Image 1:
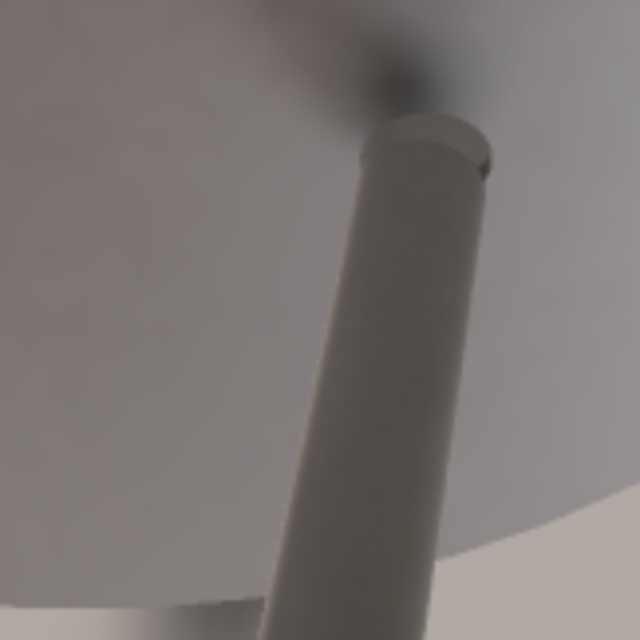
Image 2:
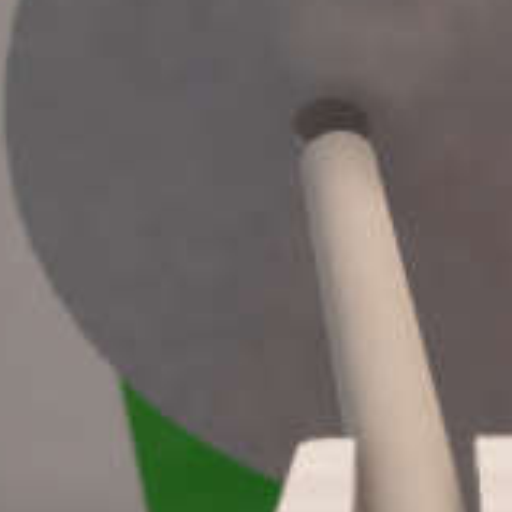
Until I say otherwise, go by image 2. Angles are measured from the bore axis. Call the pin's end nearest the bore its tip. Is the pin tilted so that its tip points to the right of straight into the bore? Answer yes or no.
no

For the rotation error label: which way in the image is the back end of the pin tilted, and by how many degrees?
Right, 10°

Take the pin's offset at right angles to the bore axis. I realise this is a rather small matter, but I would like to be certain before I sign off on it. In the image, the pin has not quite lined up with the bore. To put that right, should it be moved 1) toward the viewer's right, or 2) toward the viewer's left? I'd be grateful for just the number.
2

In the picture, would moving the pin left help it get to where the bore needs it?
Yes

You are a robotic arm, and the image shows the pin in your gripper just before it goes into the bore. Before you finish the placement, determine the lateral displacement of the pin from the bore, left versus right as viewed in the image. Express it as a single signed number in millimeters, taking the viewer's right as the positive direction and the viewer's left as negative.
+0.7 mm

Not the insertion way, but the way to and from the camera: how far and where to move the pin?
1.3 mm closer to the camera

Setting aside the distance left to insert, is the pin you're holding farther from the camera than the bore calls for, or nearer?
Farther

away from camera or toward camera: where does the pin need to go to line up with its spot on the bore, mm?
toward camera, 1.3 mm
